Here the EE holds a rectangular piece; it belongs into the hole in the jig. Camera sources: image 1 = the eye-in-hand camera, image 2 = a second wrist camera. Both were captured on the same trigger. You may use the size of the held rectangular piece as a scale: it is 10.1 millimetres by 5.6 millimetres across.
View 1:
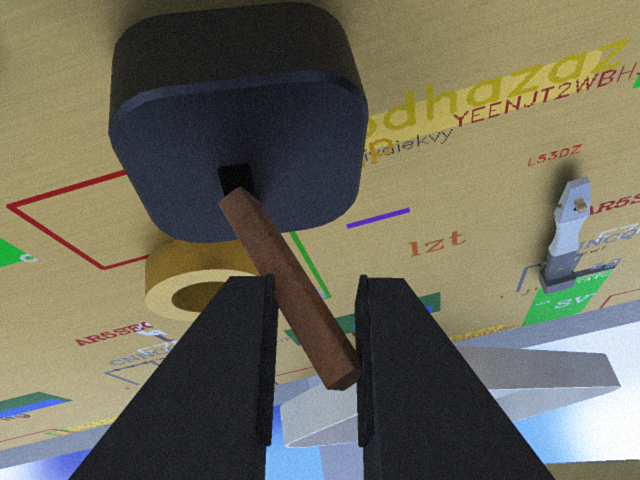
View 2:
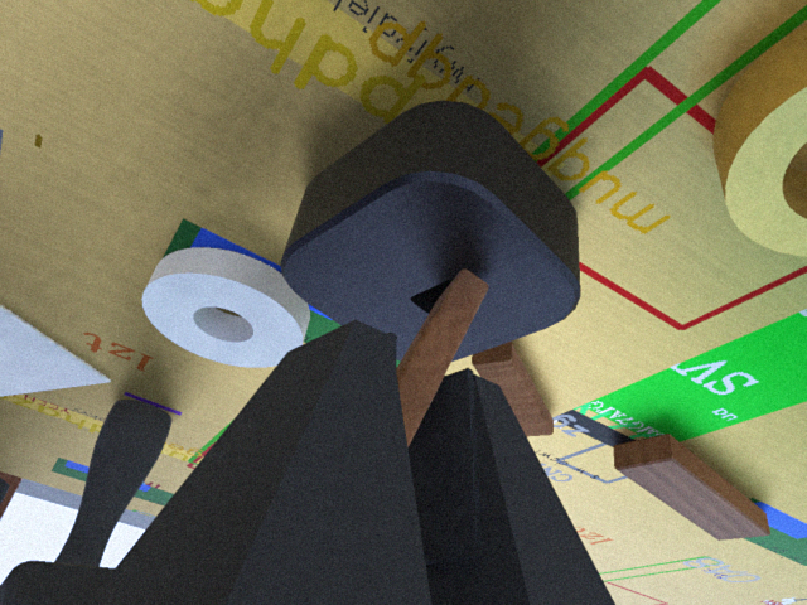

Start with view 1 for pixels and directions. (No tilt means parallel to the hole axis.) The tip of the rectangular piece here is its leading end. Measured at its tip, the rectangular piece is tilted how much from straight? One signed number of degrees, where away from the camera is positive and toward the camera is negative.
+2.3°
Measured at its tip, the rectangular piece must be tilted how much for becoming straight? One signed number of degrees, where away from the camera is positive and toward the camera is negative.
-2.3°
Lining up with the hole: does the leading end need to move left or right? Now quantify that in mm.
left, 0.3 mm
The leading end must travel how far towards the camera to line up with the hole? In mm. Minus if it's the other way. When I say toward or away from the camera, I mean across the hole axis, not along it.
5.0
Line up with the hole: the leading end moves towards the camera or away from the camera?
towards
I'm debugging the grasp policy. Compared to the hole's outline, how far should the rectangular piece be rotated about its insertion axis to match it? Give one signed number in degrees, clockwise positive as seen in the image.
23.0°
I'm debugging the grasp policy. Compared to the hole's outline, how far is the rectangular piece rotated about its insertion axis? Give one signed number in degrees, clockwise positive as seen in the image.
-23.0°
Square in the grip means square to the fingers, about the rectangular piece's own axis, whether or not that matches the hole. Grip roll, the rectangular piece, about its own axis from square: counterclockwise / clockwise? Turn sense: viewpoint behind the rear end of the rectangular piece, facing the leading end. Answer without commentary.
counterclockwise
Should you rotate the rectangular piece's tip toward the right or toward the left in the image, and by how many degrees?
Toward the right, 20.3°
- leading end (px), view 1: (241, 204)
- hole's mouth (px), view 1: (237, 182)
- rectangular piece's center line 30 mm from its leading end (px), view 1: (318, 330)
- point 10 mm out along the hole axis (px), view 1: (242, 227)
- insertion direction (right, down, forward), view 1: [-0.17, -0.85, 0.49]
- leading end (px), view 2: (462, 294)
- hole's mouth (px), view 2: (440, 297)
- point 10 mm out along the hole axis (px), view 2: (434, 344)
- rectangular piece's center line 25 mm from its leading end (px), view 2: (407, 393)
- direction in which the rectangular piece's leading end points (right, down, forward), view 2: [0.38, -0.57, 0.73]
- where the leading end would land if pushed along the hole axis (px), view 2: (462, 287)
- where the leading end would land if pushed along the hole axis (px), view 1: (240, 197)
